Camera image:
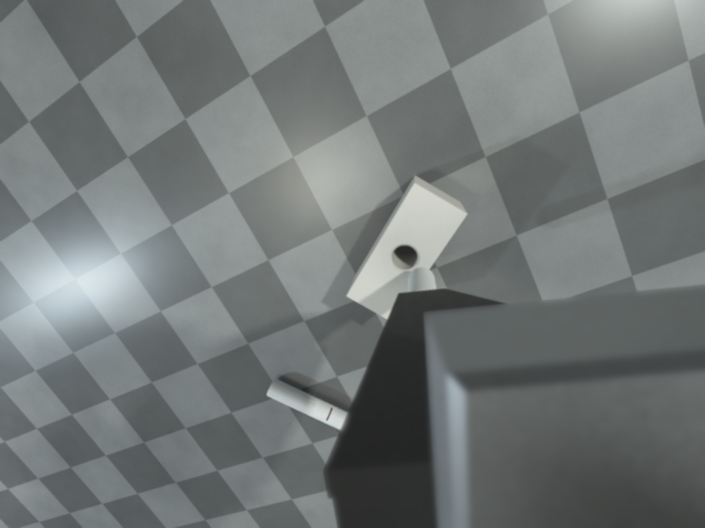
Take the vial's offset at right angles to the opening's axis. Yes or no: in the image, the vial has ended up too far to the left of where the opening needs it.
No
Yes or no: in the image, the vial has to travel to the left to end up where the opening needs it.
Yes
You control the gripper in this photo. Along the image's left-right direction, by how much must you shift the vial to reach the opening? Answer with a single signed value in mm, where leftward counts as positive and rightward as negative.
+8 mm
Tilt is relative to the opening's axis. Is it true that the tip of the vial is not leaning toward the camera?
Yes
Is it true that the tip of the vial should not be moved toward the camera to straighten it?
No
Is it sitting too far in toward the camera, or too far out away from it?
Too far out away from it
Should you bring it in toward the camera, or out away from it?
In toward the camera
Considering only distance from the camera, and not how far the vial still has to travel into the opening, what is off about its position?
It is too far from the camera
